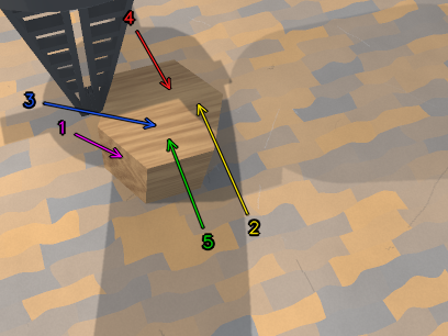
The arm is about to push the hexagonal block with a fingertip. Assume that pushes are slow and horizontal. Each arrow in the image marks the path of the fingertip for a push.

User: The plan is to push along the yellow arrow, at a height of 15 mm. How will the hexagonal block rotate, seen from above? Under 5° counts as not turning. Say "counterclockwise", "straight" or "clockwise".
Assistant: counterclockwise
